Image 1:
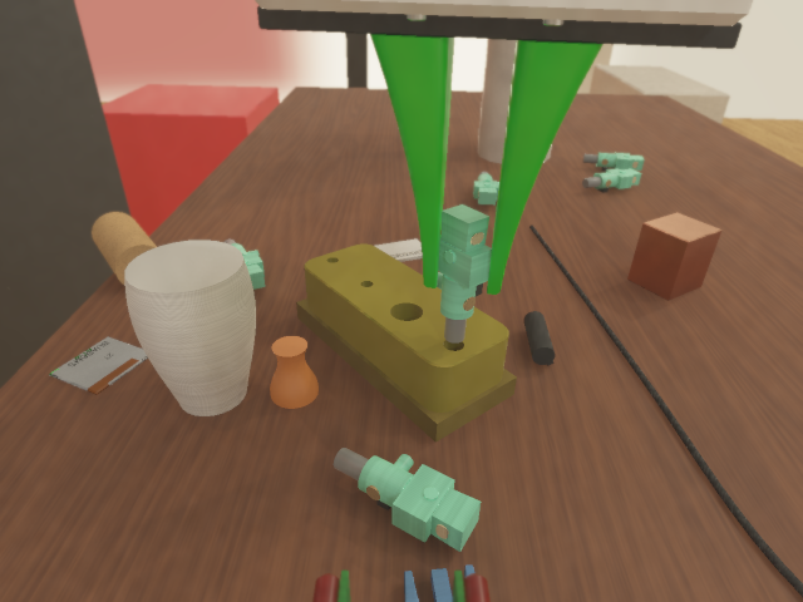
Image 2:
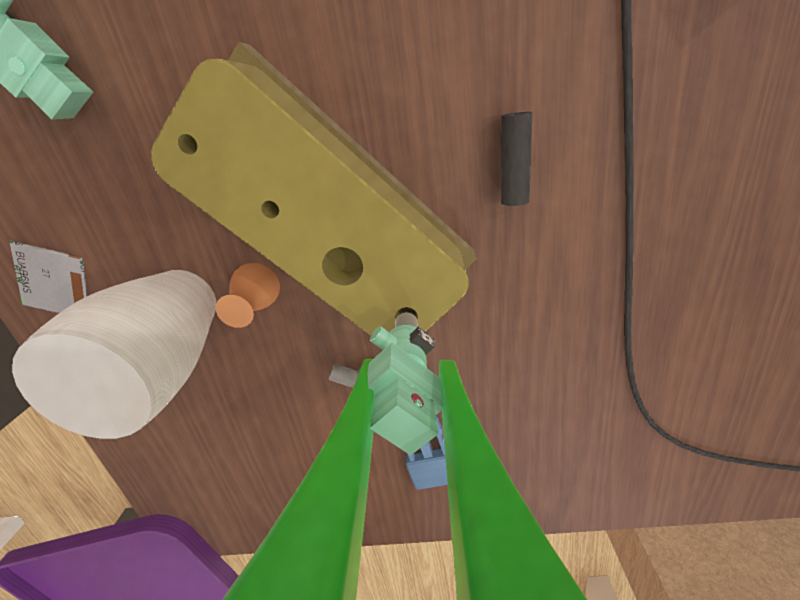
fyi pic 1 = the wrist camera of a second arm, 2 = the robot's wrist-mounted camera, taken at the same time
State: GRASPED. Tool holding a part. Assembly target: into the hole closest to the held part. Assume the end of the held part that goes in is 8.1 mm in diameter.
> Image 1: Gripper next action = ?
It's lined up and straight, so slide it straight in.
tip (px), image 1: (454, 337)
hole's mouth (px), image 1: (453, 344)
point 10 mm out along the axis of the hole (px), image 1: (455, 323)
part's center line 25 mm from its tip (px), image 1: (459, 282)
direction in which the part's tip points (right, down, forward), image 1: [-0.02, 0.85, 0.53]
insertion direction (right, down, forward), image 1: [-0.02, 0.85, 0.53]
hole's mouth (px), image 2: (406, 317)
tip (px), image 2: (406, 322)
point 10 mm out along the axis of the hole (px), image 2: (406, 331)
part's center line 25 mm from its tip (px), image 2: (405, 363)
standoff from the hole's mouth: 3.5 mm
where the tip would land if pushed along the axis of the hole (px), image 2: (406, 317)
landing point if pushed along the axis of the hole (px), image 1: (453, 344)
